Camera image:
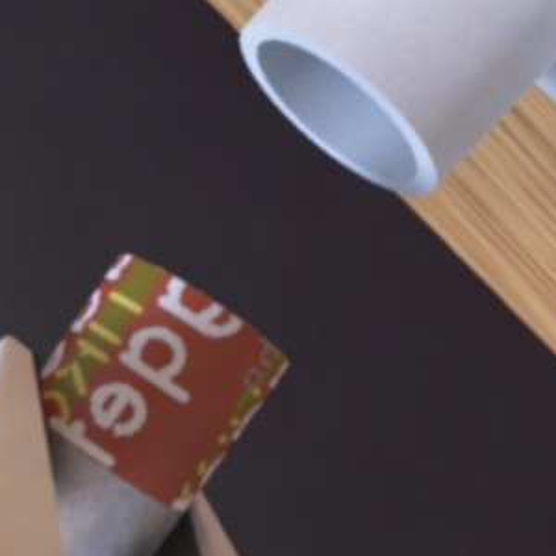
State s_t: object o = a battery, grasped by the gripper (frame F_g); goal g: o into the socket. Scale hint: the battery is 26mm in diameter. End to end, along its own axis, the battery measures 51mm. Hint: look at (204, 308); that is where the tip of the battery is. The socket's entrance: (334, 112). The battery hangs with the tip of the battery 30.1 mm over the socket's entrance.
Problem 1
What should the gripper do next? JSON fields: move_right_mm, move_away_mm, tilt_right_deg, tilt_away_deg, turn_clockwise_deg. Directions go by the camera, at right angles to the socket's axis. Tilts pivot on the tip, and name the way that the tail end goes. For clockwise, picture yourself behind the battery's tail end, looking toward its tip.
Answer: {"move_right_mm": -4.7, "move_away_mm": 5.9, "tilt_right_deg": -8, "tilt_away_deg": 4, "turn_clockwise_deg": 0}
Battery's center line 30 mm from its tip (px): (74, 494)
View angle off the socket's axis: 73°
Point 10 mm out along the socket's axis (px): (280, 172)
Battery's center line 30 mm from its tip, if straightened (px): (52, 473)
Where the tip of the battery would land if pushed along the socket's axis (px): (371, 125)
